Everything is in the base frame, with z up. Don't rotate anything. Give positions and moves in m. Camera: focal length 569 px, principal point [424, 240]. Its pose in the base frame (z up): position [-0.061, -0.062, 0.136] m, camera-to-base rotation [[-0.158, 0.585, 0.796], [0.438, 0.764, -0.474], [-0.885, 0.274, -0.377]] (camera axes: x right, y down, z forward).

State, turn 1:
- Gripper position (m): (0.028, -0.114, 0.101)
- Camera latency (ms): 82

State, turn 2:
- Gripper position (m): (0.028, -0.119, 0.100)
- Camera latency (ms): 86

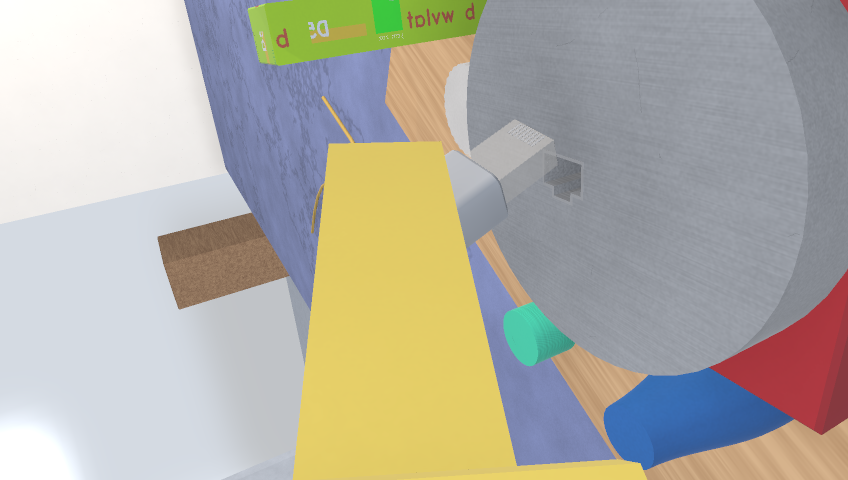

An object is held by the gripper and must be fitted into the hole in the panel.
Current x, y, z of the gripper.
(0.028, -0.119, 0.100)

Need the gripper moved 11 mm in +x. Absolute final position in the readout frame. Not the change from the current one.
(0.039, -0.119, 0.100)

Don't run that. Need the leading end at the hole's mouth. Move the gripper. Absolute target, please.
(0.036, -0.115, 0.093)

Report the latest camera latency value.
86 ms
